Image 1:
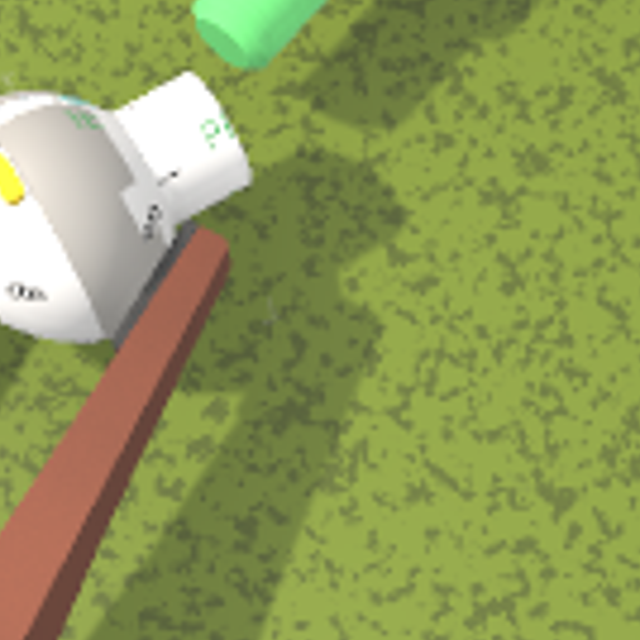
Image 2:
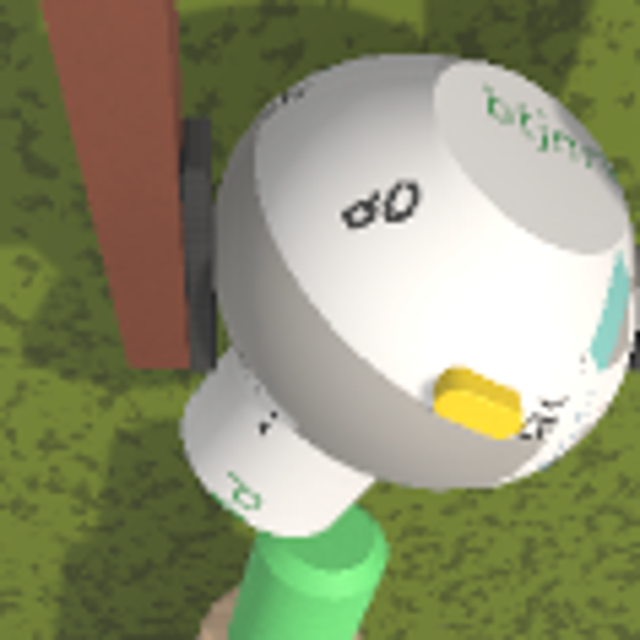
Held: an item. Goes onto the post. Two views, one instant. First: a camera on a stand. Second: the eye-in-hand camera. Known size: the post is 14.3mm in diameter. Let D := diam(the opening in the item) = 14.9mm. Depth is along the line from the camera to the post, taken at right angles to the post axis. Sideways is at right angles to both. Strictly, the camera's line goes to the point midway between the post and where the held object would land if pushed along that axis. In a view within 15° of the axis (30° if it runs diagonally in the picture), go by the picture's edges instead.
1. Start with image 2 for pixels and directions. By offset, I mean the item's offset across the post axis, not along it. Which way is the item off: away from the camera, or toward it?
toward

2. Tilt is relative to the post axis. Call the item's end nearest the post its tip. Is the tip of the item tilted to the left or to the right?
The tip is tilted to the left.

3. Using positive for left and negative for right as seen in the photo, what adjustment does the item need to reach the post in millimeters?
-8.6 mm

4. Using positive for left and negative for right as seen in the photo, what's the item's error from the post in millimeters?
+8.6 mm

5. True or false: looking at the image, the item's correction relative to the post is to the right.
True
